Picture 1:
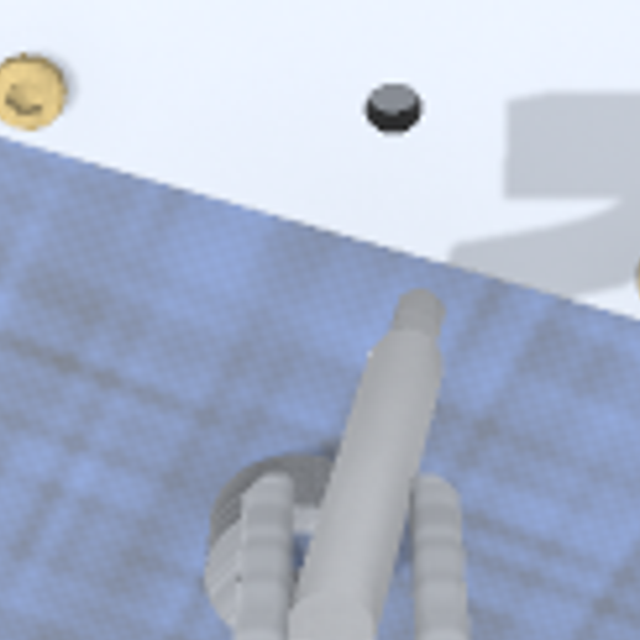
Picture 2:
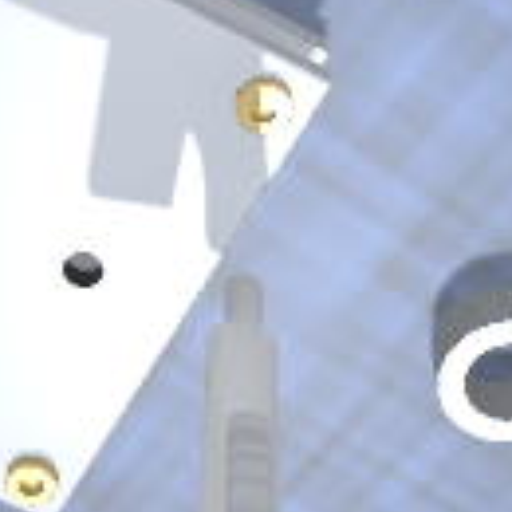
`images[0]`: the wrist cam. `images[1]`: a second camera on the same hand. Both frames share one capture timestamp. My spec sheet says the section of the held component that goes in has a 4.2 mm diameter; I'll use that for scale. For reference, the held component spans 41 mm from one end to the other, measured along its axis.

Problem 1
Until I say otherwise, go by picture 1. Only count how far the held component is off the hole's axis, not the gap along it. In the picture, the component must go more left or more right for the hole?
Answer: More left
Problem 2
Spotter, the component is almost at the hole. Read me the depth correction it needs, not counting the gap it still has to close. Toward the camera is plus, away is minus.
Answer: +18.4 mm
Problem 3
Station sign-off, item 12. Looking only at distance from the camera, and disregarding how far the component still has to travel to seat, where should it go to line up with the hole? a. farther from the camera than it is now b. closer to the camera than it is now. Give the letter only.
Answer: b
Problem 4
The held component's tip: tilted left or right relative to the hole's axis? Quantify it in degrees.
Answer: 11° right
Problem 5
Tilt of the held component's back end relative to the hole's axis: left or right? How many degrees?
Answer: 11° left
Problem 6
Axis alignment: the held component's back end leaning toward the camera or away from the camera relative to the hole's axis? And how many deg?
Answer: 0°
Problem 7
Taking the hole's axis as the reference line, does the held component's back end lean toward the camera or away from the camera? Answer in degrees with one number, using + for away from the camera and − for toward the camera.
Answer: 0
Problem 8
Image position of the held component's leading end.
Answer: (421, 308)
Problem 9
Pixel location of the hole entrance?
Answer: (393, 108)
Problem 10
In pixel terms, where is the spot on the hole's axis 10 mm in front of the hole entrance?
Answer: (395, 166)
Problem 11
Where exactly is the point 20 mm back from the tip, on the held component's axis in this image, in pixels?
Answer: (381, 447)
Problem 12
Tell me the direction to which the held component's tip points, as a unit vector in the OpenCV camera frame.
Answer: [0.18, -0.45, 0.87]
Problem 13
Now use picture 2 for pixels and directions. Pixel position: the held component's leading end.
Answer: (243, 287)
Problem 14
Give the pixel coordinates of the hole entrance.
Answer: (83, 270)
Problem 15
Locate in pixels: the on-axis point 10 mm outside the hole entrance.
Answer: (75, 316)
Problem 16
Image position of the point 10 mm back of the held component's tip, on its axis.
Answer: (241, 349)
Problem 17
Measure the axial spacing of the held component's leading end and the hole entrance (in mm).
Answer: 2.4
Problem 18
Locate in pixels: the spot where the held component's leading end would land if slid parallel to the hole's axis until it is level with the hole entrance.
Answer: (243, 276)
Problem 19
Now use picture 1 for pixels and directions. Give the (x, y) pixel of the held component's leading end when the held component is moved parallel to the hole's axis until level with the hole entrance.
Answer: (420, 293)
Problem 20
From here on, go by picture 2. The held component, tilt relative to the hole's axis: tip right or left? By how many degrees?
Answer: 0°
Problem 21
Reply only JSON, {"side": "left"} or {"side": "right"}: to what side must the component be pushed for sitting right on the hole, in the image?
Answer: {"side": "left"}
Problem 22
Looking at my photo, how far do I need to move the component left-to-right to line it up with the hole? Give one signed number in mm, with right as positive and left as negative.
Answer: -18.4 mm
